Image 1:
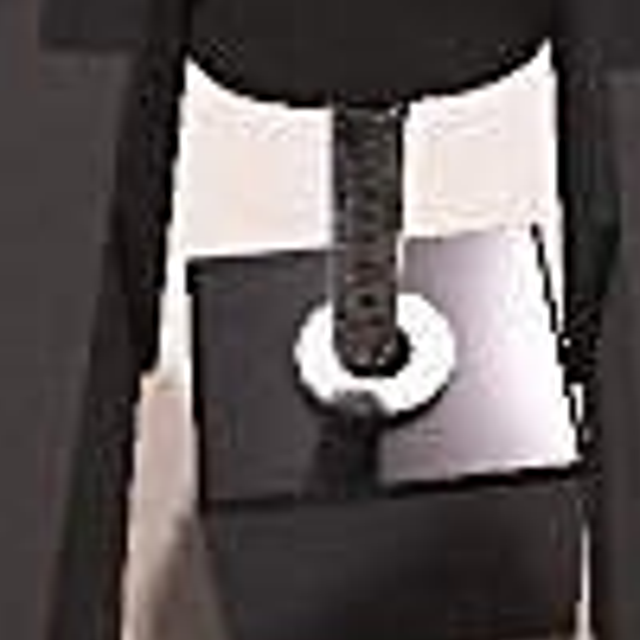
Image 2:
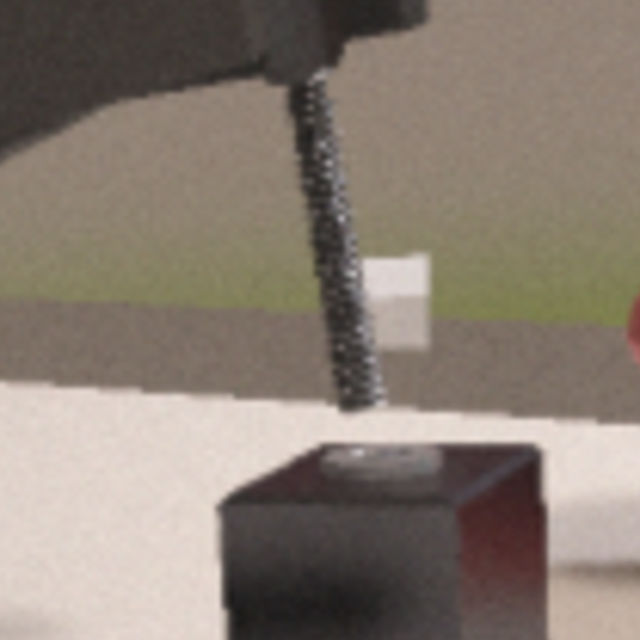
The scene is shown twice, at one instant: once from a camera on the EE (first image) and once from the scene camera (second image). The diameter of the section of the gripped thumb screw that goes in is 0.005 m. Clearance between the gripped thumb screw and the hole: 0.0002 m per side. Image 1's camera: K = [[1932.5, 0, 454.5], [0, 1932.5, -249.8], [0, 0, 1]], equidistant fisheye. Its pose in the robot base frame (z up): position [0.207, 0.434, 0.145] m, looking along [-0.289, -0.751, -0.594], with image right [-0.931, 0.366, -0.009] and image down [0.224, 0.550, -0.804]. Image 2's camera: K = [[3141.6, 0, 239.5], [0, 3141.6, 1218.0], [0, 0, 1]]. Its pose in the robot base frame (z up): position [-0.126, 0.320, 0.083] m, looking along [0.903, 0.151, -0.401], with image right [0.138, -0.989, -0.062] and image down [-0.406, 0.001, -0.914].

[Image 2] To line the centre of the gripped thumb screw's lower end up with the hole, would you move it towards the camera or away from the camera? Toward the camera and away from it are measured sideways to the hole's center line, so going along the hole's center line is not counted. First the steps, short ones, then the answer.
Image 2: tip at x=363, y=409, hole at x=381, y=453
Image 1: tip at x=363, y=341, hole at x=375, y=350
Let g be the gap along the axis, d the offset away from image 2's camera, and s the offset to the right in image 2
s ≈ -1.6 mm
In image 2 it looks 4.3 mm out along the axis: 0.98 g + 0.18 d = 4.3
In image 1 it looks -0.8 mm across the axis (right is positive): -0.92 d - 0.39 s = -0.8
Solving: g = 4.1 mm, d = 1.5 mm
Answer: towards

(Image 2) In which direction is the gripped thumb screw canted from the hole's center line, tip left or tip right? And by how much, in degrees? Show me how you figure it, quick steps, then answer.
Tip at x=363, y=409
30 mm back along its center line: x=306, y=89
If it were straight, that would be at x=348, y=83
The difference has a component of 42.3 px left
At about 10.68 px/mm, that's 42.3 / 10.68 = 4.0 mm
Its back end leans asin(4.0 / 30) = 8° that way, so its tip points right
Answer: right, 8°
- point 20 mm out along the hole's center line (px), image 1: x=363, y=174
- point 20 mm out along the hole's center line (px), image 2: x=372, y=240
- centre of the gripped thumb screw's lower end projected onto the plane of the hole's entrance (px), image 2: x=365, y=451
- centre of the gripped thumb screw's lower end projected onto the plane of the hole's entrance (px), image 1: x=365, y=373
